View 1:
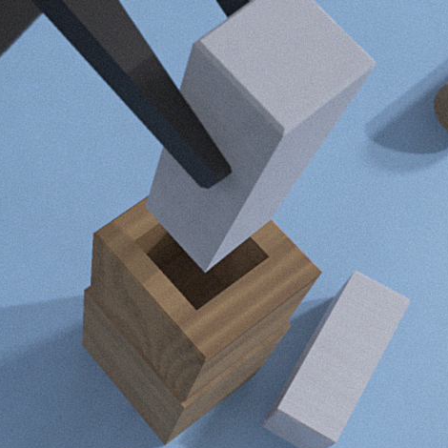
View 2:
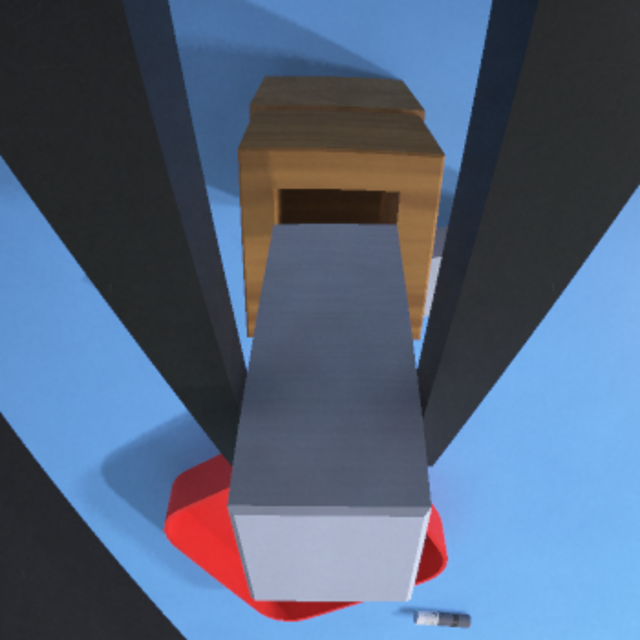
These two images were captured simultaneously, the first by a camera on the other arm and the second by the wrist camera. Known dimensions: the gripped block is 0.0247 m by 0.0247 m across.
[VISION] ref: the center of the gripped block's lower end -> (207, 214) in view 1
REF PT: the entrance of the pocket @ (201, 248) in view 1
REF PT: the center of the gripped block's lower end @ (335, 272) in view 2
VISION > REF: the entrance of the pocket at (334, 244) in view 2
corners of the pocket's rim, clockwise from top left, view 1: (134, 240), (206, 190), (269, 256), (196, 310)
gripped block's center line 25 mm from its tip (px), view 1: (228, 170)
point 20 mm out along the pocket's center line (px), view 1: (213, 213)
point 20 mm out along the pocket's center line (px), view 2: (336, 283)
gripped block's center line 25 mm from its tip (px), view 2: (334, 346)
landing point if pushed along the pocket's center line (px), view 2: (333, 238)
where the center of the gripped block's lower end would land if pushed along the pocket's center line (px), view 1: (197, 245)
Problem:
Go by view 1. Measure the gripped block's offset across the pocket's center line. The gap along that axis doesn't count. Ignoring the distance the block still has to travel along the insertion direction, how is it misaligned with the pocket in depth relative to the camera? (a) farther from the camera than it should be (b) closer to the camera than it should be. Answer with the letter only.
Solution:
a
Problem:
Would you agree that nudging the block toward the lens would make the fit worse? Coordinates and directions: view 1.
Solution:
No
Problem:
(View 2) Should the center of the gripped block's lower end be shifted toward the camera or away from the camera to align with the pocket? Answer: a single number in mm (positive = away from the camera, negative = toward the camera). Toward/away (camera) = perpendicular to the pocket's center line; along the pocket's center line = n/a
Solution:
+2
